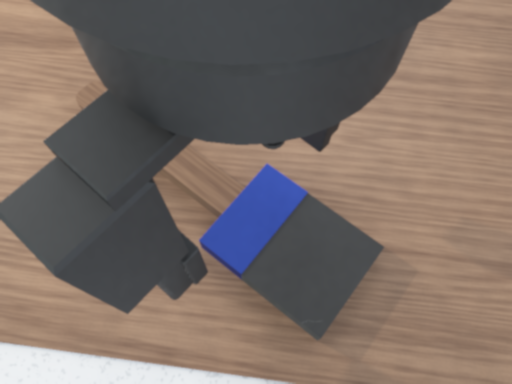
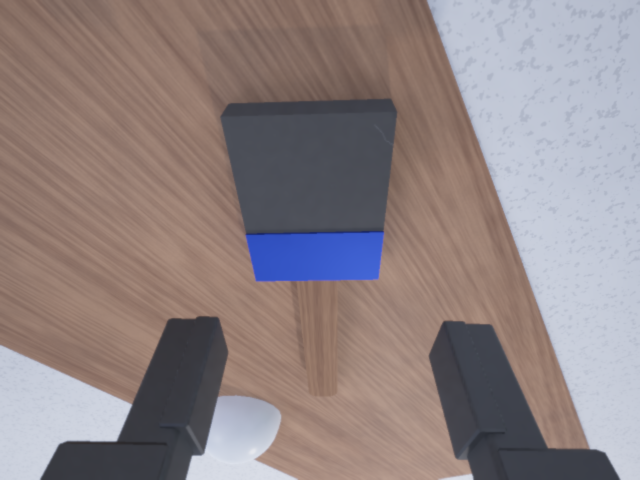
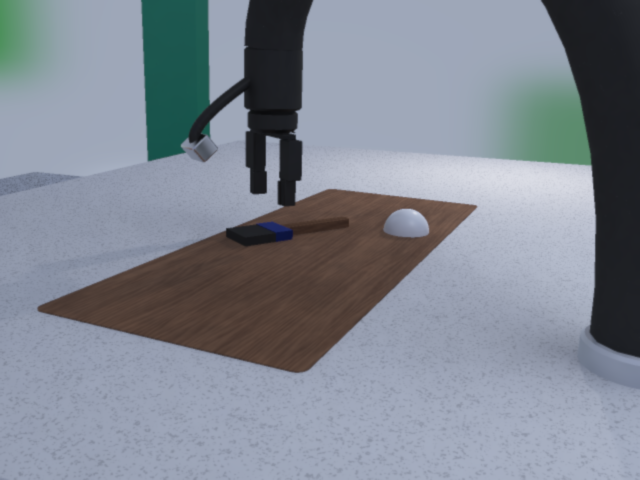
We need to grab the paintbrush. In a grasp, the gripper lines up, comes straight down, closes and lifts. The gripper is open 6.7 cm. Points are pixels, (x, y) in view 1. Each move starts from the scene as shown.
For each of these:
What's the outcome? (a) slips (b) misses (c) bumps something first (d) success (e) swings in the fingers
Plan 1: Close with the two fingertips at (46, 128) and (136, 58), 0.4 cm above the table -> d
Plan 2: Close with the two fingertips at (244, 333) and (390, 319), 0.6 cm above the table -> a
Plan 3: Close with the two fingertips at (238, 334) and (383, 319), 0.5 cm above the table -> a
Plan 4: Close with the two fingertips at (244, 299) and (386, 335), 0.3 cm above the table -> c
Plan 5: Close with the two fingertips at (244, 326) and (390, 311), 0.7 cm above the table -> a
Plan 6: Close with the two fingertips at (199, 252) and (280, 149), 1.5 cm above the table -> b
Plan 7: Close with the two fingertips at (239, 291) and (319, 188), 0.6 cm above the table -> d
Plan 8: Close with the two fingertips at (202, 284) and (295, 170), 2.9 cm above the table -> b
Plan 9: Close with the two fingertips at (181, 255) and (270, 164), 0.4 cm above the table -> d
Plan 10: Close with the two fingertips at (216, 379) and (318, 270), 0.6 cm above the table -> c
